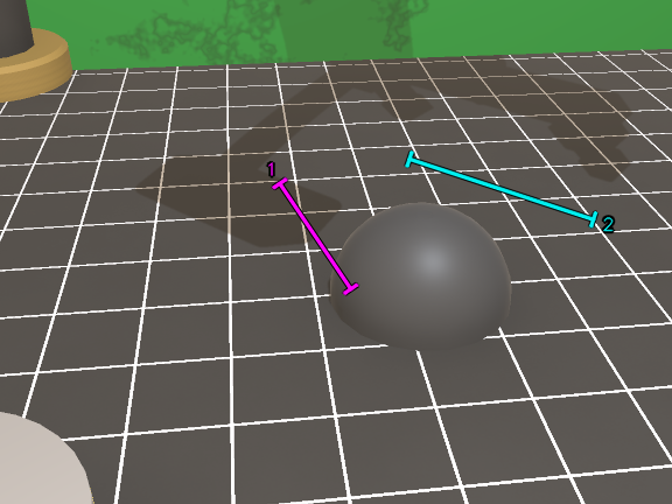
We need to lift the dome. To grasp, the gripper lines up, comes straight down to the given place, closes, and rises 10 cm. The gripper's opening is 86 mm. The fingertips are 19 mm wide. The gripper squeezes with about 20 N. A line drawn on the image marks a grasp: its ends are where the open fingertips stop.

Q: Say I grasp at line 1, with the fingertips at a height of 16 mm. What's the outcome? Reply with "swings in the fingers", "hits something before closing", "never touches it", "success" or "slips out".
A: hits something before closing
